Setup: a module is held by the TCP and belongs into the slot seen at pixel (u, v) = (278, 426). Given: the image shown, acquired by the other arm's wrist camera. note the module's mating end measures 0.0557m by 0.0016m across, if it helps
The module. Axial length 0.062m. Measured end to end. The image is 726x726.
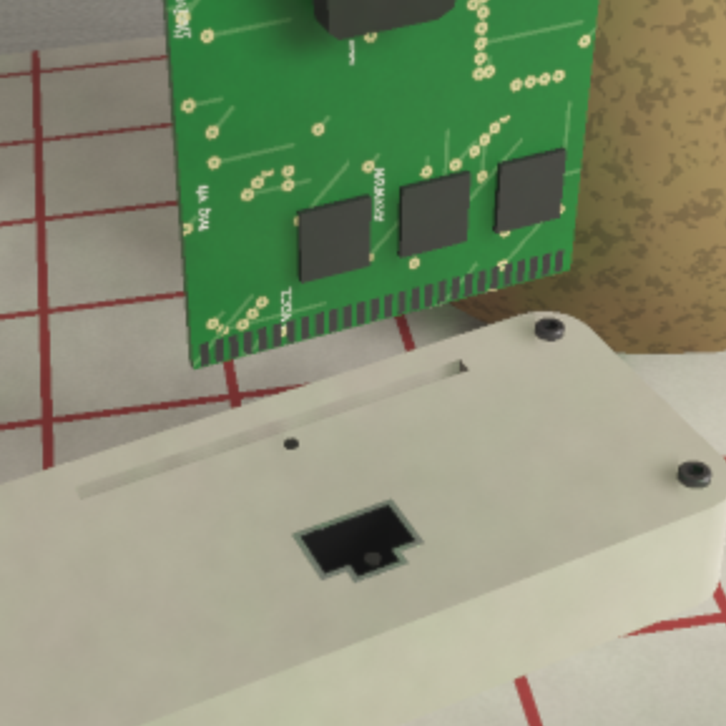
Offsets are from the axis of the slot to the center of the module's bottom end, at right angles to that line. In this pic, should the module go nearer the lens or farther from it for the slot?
Nearer
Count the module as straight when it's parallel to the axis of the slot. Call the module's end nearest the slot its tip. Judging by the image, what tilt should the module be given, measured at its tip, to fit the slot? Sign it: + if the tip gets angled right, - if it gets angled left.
2.0°
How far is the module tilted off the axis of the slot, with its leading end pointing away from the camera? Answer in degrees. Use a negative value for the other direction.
-1.0
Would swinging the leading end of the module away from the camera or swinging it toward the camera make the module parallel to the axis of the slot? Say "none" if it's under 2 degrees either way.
none
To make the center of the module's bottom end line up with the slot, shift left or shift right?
Left
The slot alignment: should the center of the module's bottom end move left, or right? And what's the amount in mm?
Left, 15.2 mm
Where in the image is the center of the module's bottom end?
(386, 316)
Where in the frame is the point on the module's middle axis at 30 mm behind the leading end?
(390, 115)
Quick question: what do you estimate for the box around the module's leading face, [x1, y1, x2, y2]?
[194, 266, 565, 369]
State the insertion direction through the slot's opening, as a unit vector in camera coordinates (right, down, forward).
[0.06, 0.78, 0.63]
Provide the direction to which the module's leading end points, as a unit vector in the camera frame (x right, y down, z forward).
[0.02, 0.79, 0.61]
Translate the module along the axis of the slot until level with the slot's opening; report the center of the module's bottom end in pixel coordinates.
(387, 378)
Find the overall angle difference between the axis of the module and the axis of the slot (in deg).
2.2 degrees
